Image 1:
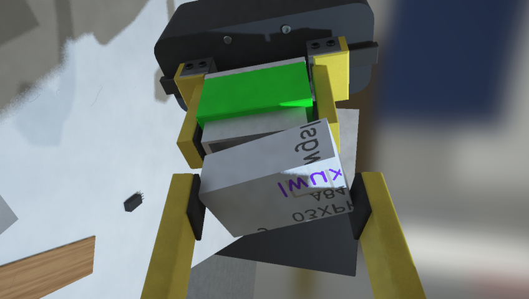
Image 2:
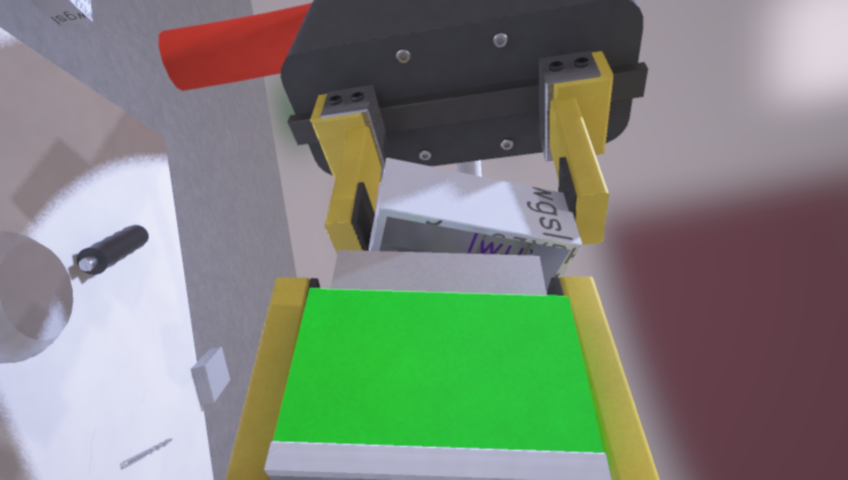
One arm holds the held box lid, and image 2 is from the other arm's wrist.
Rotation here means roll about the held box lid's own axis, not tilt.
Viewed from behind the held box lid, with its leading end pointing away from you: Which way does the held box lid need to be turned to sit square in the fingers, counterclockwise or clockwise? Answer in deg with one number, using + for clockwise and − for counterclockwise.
+22.6
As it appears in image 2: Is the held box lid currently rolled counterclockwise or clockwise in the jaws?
clockwise
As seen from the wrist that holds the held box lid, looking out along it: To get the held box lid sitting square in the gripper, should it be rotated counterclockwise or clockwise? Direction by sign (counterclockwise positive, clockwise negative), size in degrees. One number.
-22.6
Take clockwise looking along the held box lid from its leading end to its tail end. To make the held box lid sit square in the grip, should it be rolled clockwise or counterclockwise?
counterclockwise
